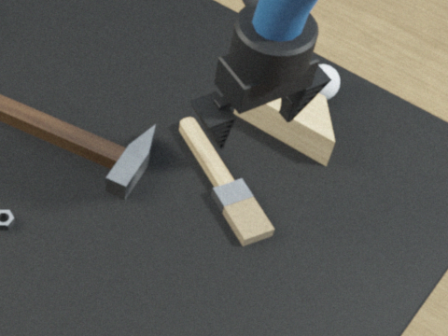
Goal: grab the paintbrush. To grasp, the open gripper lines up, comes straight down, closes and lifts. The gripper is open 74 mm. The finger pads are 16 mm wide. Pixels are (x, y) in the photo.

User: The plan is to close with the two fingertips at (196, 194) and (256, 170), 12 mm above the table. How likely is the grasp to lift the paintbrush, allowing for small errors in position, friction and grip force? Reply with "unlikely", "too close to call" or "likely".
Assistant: too close to call
